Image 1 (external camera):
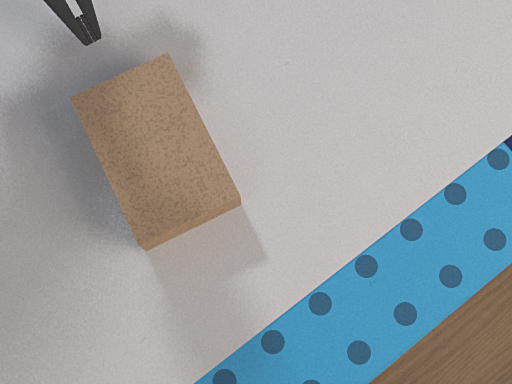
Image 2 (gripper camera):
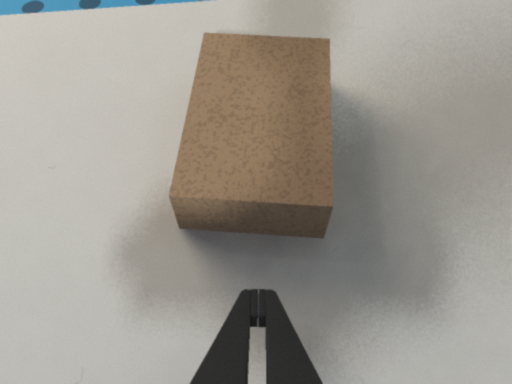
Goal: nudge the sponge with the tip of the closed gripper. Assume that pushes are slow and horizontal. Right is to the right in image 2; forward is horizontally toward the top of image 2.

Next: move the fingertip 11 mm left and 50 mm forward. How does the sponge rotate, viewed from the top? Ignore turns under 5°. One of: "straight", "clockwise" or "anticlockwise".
clockwise

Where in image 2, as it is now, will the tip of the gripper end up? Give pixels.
(230, 174)
